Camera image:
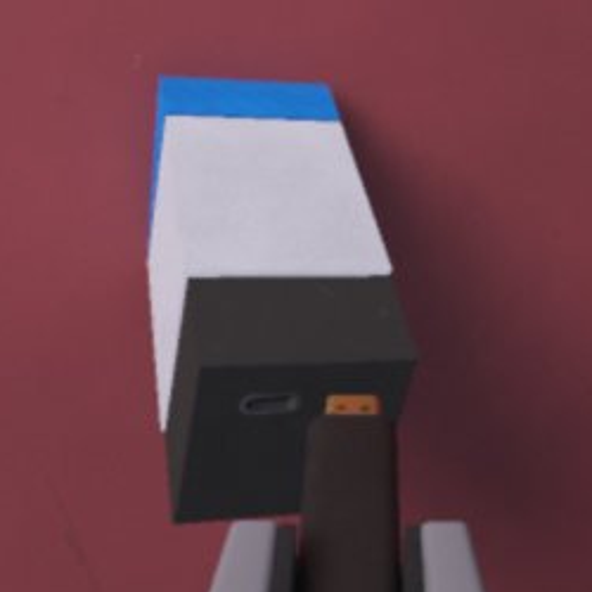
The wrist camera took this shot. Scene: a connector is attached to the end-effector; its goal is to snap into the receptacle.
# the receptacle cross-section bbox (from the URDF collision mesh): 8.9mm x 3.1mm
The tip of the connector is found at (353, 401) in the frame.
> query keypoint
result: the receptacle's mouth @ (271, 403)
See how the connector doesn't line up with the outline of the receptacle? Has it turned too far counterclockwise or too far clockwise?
counterclockwise
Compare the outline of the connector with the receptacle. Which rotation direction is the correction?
Clockwise
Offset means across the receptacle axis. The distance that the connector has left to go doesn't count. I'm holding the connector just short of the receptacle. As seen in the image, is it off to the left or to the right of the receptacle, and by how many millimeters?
To the right, 12.9 mm
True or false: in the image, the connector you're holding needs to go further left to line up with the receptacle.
True
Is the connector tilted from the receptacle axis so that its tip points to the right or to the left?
Right
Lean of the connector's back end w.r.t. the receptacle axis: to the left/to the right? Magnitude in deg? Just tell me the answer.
11° left
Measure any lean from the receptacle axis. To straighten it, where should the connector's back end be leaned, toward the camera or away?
It should be leaned away from the camera.
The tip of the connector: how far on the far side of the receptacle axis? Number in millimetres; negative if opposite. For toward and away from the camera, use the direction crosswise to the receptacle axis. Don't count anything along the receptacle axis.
-7.7
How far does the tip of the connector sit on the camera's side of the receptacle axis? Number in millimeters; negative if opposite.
7.7
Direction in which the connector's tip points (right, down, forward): [-0.03, -0.35, 0.94]
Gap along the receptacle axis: 10.4 mm
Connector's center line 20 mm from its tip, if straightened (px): (382, 510)
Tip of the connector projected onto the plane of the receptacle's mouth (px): (340, 352)
